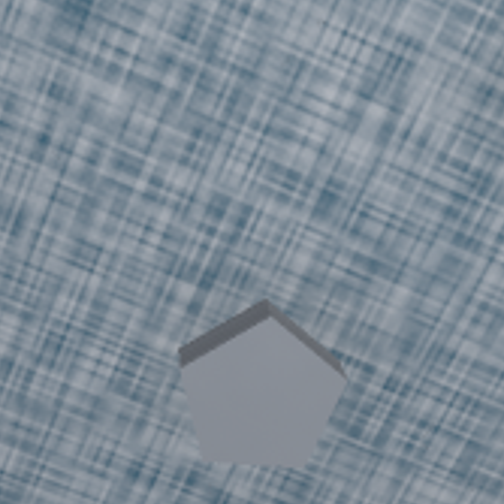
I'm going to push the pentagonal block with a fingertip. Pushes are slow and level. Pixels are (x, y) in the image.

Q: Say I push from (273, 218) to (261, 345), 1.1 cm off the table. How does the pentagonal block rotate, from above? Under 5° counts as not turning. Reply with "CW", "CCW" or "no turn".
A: no turn
